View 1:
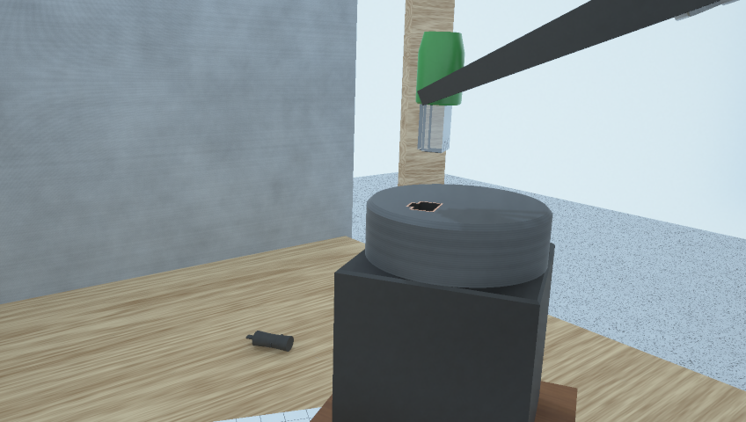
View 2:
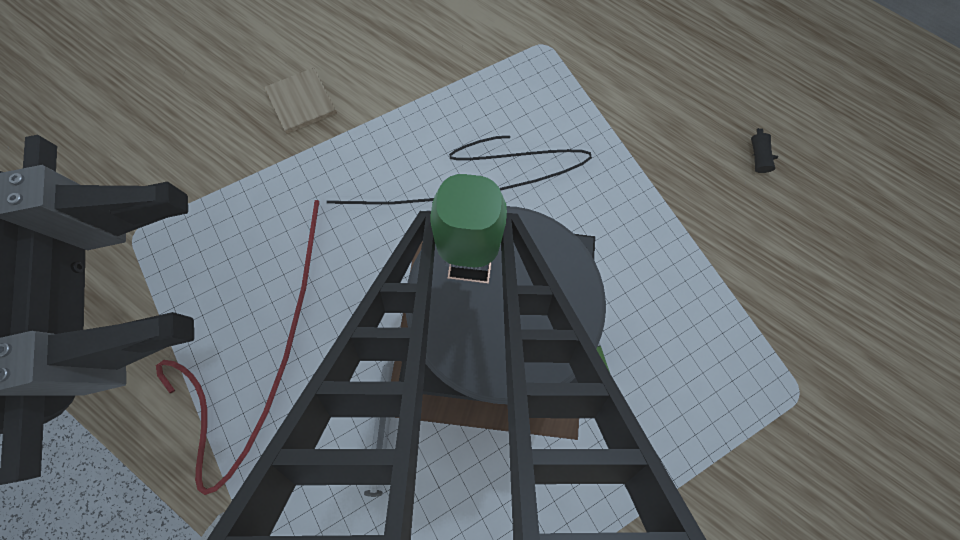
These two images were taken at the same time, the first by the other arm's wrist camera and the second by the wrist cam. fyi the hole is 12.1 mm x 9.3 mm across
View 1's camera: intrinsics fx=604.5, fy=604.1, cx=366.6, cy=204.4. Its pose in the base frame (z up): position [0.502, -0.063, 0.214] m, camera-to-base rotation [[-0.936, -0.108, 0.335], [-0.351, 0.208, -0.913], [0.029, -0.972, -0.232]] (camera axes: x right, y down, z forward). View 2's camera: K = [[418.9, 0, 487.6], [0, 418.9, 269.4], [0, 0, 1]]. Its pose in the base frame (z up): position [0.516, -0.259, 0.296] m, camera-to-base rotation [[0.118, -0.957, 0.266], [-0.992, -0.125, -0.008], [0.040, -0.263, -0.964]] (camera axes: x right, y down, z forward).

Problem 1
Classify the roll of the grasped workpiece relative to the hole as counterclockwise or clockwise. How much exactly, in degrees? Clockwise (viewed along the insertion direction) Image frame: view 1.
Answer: 1 degree counterclockwise
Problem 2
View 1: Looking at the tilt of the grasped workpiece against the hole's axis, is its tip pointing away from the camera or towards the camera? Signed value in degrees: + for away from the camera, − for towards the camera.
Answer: -1
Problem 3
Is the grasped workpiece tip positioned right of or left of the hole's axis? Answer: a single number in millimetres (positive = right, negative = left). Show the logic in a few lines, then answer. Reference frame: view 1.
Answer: Tip at (435, 150), hole at (426, 206)
Gap along the axis ≈ 19.1 mm
Pushed straight in, it lands at (432, 207)
Its miss has a component of 5.9 px right
Scale that way ≈ 3.01 px/mm
Offset = 5.9 / 3.01 = 2.0 mm
Answer: 2.0
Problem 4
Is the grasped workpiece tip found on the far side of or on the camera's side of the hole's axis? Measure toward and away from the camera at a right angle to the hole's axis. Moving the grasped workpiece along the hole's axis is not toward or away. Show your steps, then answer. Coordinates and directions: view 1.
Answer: View 1: tip at (435, 150), hole at (426, 206)
View 2: tip at (467, 257), hole at (469, 268)
Let g be the gap along the axis, d the offset away from view 1's camera, and s the offset to the right in view 1
s ≈ 2.0 mm
In view 1 it looks 18.4 mm out along the axis: 0.97 g + 0.23 d = 18.4
In view 2 it looks -0.5 mm across the axis (right is positive): 0.99 d + 0.11 s = -0.5
Solving: g = 19.1 mm, d = -0.7 mm
Answer: camera's side
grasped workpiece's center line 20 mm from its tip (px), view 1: (439, 88)
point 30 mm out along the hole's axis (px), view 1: (431, 116)
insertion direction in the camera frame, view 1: [-0.03, 0.97, 0.23]
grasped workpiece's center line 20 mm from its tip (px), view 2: (468, 232)
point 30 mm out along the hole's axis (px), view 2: (469, 236)
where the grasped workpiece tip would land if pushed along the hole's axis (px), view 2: (468, 274)
